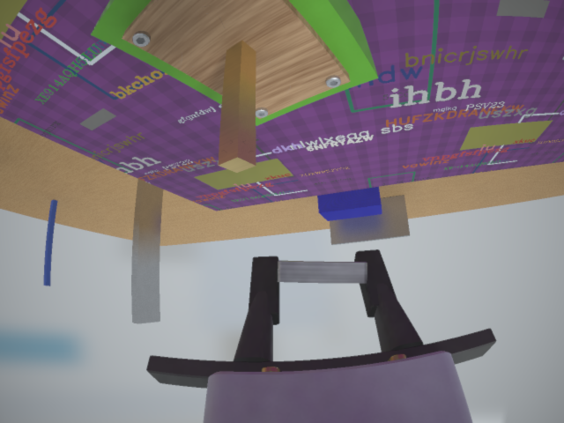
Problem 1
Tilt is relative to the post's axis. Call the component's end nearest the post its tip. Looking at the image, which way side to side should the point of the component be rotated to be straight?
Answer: Left
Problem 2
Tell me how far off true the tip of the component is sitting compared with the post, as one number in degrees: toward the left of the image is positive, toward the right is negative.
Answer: -5°
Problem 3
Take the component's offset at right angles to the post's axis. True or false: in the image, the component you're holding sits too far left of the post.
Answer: False
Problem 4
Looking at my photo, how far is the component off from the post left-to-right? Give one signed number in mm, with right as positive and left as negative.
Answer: +24.6 mm
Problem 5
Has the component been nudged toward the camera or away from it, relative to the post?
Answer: Away from it
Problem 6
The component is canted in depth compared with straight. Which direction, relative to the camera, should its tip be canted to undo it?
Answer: Away from the camera
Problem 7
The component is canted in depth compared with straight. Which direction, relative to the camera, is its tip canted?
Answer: Toward the camera
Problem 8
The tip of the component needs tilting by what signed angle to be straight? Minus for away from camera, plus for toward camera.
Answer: -3°
